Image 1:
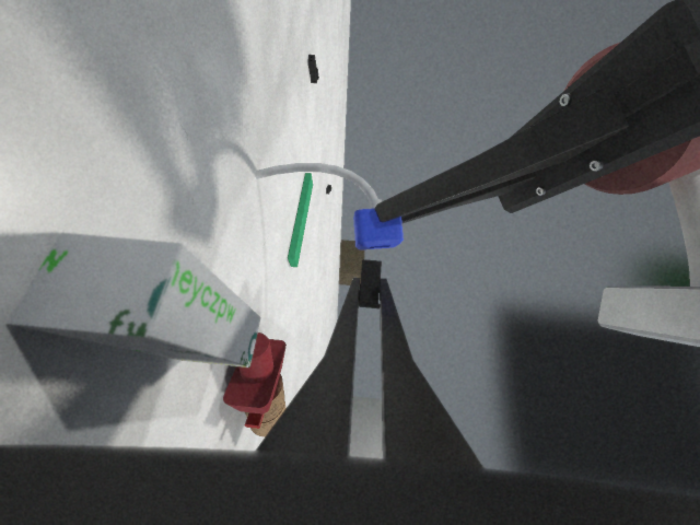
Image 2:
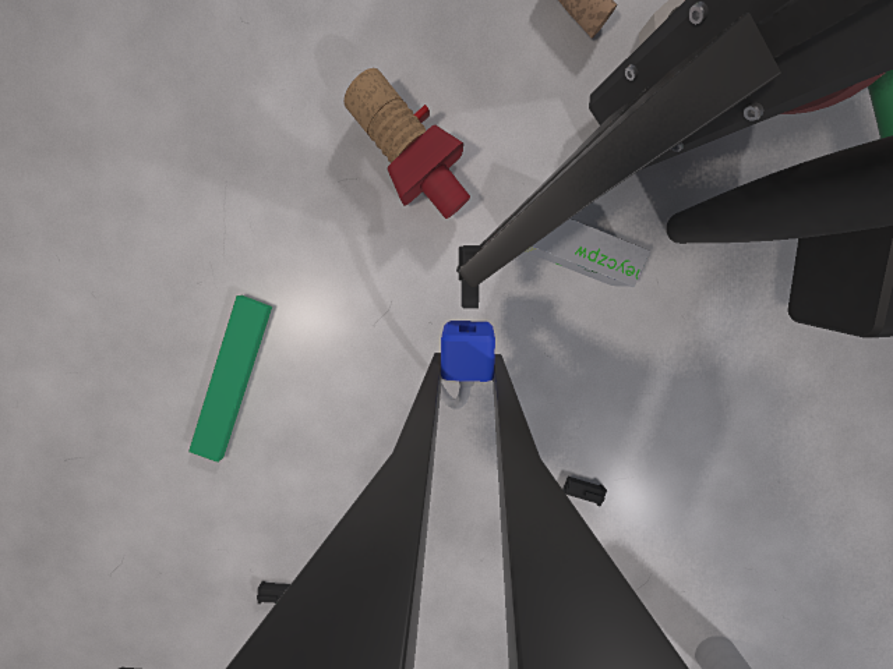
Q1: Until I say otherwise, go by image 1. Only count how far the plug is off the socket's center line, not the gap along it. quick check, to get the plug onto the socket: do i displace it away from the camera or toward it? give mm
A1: away from the camera, 1.2 mm
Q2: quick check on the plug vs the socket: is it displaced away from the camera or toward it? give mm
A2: toward the camera, 1.2 mm
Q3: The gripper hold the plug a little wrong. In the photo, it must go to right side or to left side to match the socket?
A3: Right side
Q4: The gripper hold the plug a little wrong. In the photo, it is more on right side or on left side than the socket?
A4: Left side
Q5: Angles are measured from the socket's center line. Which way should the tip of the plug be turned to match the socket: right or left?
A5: Left
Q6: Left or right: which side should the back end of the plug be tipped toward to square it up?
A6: Right
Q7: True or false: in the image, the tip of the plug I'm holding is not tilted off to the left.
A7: True
